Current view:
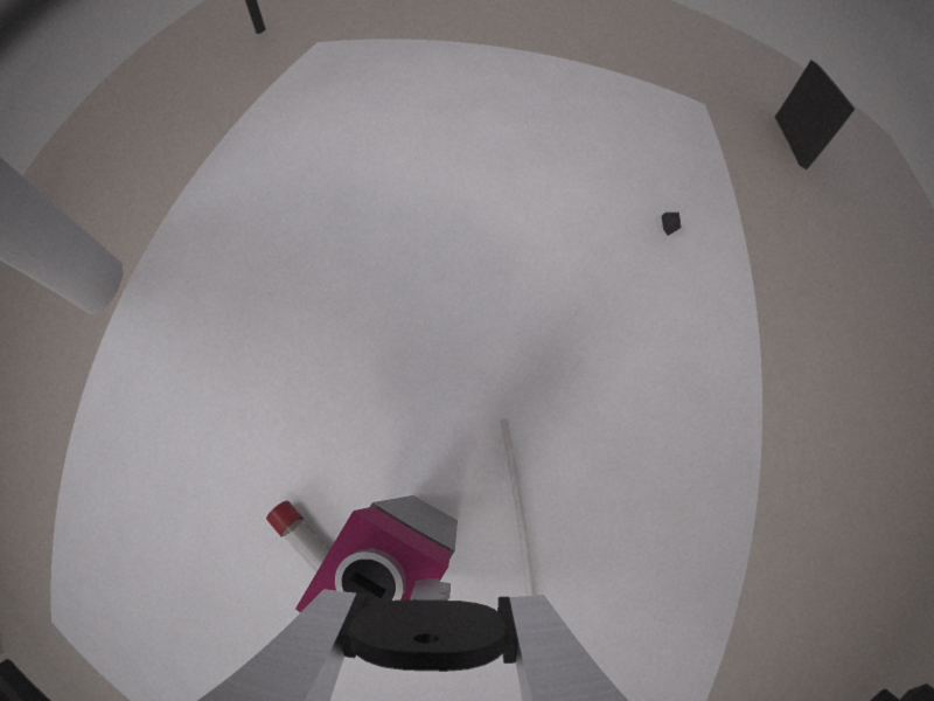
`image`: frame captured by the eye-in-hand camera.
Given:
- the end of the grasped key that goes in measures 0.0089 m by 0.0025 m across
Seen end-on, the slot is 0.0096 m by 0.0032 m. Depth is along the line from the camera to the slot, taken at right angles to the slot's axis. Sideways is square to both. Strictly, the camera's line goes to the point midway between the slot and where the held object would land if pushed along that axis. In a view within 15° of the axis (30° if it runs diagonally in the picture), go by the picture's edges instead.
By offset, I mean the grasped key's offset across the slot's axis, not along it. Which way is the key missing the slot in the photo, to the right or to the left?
It's missing it to the right.

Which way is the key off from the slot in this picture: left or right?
right

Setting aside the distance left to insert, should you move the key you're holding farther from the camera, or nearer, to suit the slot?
Farther

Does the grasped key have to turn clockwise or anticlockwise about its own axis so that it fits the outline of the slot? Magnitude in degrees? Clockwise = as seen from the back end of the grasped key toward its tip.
29.6 degrees clockwise

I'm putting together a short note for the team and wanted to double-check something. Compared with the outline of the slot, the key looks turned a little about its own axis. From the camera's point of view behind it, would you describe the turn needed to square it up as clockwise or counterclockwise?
Clockwise

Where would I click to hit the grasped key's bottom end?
(434, 582)

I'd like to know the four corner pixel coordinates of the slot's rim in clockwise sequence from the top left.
(355, 570), (386, 589), (381, 598), (350, 579)

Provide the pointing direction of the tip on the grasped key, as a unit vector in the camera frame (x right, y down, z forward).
[-0.05, 0.33, 0.94]

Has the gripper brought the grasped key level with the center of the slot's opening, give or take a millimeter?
Yes

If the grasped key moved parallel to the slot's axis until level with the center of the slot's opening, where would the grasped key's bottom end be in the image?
(434, 582)
